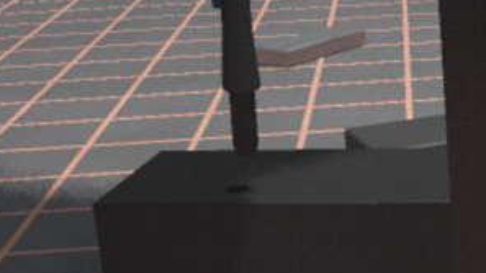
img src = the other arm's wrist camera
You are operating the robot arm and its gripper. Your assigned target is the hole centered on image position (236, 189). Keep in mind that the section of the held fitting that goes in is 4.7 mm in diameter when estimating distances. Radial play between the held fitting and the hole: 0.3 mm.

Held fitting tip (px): (246, 153)
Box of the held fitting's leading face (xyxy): [237, 150, 254, 156]
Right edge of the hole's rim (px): (249, 187)
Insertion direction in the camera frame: [0.04, 0.94, 0.33]
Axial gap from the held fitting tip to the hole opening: 0.0121 m
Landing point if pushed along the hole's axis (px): (253, 216)
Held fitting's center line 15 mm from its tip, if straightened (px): (237, 72)
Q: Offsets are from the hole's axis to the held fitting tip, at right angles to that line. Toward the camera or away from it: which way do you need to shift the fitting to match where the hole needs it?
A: Away
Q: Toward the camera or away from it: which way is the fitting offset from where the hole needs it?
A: Toward
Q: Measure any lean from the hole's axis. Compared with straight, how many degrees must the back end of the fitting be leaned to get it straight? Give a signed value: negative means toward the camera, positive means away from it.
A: +6.1°
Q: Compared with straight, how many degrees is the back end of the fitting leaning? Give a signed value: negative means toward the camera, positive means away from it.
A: -6.1°
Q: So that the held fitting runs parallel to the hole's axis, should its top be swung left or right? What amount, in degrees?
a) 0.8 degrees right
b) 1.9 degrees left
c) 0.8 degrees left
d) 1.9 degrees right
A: b
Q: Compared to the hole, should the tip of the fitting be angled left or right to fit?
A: Right.
